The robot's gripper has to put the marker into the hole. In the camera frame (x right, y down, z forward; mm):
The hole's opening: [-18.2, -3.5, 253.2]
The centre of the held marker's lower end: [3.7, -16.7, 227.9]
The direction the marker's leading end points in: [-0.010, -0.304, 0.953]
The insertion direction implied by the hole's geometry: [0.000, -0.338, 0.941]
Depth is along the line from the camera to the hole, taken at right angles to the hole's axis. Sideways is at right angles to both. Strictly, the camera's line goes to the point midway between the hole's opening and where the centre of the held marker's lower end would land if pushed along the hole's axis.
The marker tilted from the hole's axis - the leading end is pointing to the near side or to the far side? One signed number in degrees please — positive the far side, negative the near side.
2
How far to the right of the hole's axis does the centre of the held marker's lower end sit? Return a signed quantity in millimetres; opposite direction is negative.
20
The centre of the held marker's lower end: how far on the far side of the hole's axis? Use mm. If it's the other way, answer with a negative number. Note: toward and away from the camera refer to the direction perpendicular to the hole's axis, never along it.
-23
